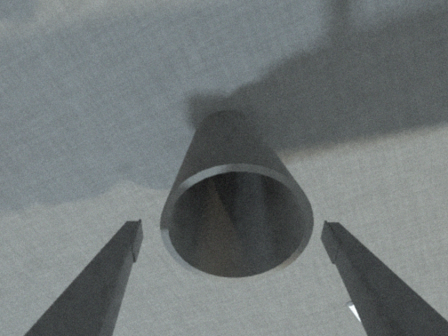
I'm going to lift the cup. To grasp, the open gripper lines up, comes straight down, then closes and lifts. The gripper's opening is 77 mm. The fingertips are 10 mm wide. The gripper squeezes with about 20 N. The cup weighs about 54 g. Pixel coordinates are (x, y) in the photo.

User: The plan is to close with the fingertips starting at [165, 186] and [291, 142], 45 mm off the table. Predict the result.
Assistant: It's held firmly, and lifts cleanly.
